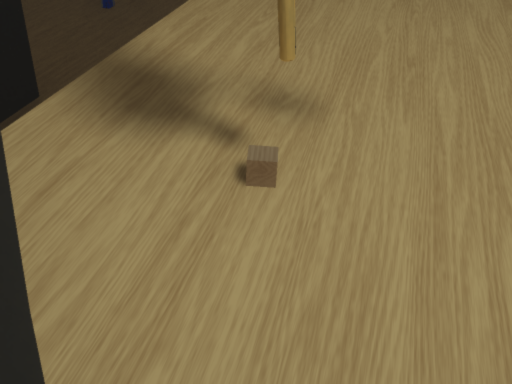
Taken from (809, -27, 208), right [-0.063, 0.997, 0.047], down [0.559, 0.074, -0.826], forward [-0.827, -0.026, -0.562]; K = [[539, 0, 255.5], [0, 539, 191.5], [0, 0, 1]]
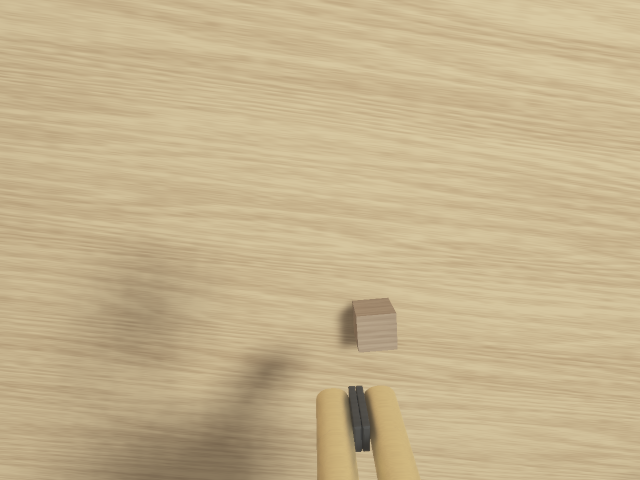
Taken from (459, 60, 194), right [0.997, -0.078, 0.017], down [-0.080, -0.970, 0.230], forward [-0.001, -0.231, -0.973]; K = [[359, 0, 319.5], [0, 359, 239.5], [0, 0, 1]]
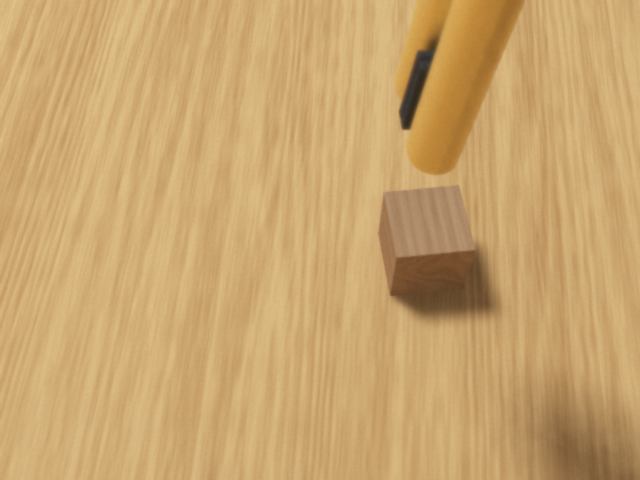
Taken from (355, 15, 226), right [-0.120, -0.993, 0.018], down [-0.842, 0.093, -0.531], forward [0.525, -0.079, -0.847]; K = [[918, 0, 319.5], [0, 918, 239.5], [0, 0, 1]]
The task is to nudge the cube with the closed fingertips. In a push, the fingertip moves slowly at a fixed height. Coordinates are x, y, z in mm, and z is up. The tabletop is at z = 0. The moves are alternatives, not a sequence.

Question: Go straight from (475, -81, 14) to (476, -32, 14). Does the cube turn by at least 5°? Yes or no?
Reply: Yes

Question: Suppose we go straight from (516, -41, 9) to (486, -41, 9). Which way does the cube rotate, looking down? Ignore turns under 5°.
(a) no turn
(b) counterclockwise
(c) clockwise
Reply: c

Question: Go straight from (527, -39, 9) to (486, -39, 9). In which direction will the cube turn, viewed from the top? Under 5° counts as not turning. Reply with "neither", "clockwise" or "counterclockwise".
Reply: clockwise
